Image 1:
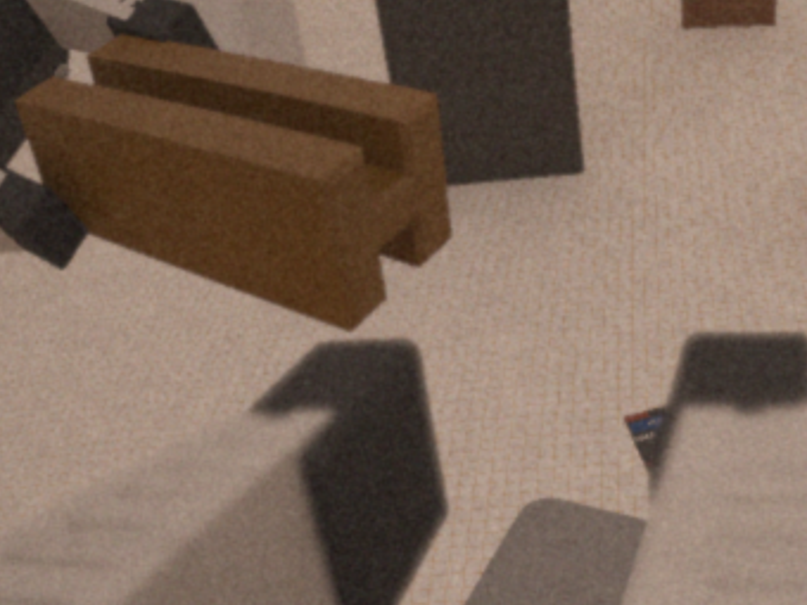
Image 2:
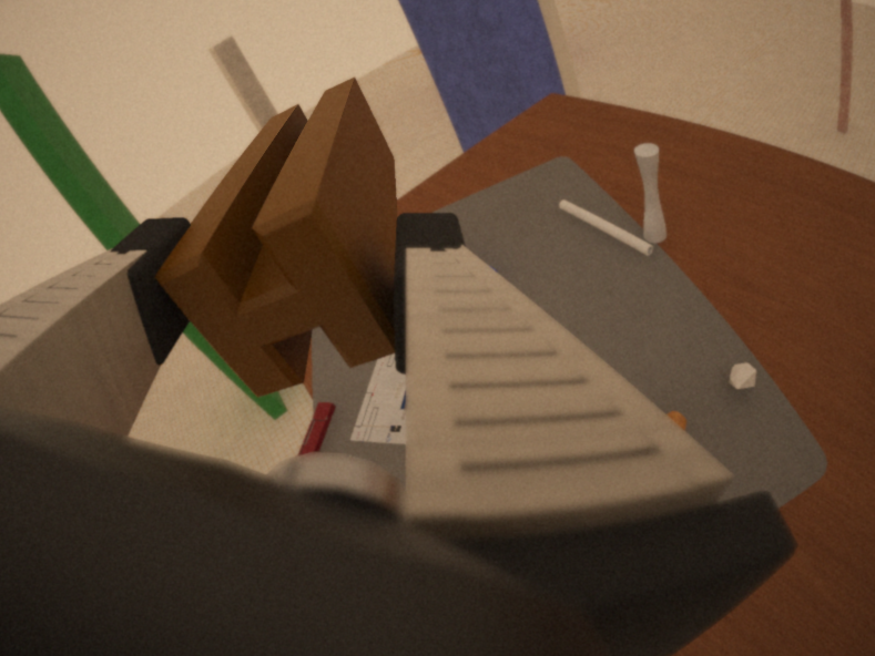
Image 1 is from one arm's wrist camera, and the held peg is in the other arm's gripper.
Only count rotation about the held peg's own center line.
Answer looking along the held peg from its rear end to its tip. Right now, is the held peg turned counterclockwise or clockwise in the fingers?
counterclockwise
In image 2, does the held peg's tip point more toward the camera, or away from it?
away
